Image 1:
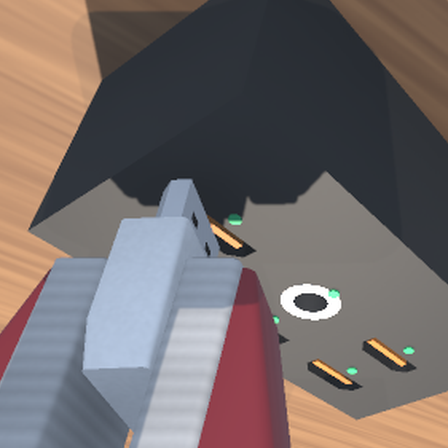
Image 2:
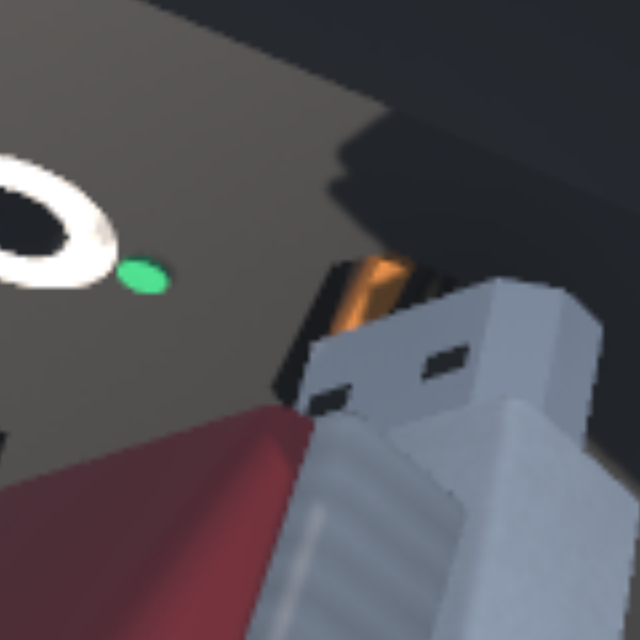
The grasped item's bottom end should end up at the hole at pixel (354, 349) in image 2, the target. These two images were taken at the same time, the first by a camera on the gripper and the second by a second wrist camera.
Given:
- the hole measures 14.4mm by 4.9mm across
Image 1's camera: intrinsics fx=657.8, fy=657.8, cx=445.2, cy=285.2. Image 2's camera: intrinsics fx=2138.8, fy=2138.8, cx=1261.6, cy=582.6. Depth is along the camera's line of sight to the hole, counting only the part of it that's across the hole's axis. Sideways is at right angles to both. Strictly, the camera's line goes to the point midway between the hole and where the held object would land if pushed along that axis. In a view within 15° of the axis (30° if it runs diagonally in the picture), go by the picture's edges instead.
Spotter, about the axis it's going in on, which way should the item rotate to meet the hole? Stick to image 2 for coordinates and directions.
Counterclockwise
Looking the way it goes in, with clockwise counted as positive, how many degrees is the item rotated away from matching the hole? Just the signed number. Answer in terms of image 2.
+33
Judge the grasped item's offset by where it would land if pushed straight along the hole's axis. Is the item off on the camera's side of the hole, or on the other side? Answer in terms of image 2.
the camera's side
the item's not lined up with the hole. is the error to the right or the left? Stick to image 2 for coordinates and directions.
to the right
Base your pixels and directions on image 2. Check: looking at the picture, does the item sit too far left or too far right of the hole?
Too far right
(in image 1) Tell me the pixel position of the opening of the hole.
[211, 231]
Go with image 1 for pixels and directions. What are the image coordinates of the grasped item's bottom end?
[191, 214]
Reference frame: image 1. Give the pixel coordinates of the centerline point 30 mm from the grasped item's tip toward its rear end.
[141, 399]
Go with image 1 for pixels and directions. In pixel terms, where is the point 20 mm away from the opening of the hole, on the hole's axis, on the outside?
[181, 342]
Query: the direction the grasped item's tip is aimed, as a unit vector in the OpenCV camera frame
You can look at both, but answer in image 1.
[-0.05, -0.79, 0.62]
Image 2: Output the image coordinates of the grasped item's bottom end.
[439, 337]
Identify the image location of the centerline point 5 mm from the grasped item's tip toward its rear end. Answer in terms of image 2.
[419, 426]
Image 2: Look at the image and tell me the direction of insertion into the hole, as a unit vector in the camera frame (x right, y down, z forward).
[-0.01, -0.81, 0.58]
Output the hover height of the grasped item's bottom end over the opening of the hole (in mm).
2.0 mm
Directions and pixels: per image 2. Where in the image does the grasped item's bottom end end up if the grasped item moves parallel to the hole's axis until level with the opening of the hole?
[449, 303]
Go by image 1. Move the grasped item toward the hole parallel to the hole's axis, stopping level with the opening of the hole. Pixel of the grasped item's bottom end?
[194, 204]
